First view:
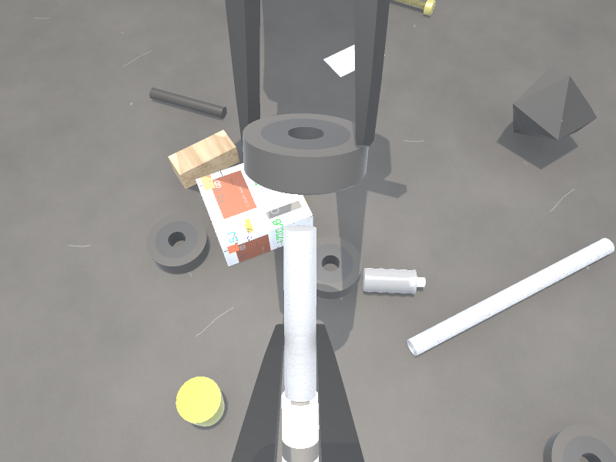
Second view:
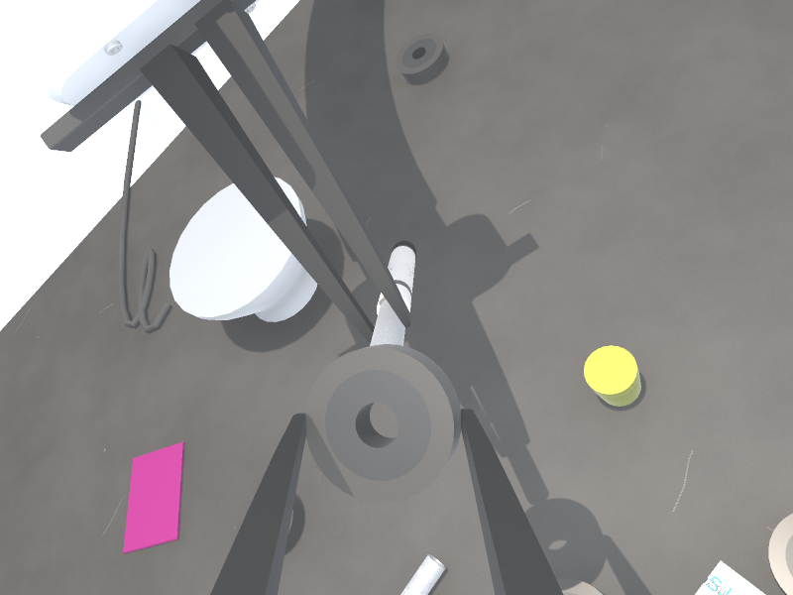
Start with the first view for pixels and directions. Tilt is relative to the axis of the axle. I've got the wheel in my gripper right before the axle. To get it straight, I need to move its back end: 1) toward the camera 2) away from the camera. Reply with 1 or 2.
2
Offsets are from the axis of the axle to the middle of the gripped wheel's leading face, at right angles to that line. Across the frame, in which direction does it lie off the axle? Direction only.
right
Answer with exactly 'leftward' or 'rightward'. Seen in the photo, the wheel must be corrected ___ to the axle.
leftward
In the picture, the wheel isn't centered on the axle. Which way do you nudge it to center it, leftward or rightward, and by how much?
Leftward, 1.4 mm
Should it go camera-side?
Yes.
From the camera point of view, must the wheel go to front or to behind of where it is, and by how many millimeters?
To front, 6.9 mm
